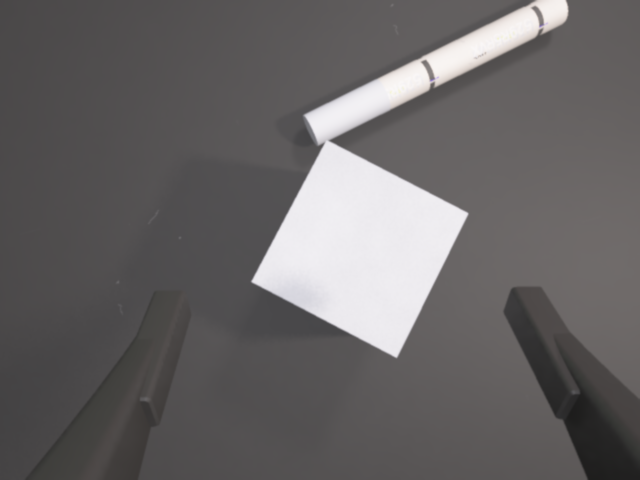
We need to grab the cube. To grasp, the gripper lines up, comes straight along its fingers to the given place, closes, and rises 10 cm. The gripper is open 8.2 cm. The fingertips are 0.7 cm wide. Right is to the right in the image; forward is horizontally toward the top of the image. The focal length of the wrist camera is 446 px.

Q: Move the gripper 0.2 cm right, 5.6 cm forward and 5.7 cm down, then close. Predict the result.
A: It slips out of the fingers as they lift.

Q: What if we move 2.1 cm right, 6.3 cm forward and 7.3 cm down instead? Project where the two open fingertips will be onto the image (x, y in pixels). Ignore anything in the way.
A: (288, 145) and (476, 144)

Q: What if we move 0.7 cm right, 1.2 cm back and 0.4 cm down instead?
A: (219, 349) and (527, 345)

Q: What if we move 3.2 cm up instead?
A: (142, 315) and (580, 309)

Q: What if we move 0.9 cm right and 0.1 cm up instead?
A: (225, 303) and (543, 299)

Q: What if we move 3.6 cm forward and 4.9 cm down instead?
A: (227, 197) and (445, 196)

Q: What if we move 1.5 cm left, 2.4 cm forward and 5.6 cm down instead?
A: (191, 229) and (403, 228)

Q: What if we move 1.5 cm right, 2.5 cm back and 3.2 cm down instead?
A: (262, 374) and (512, 370)

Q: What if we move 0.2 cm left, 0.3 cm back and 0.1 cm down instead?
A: (180, 314) and (496, 310)
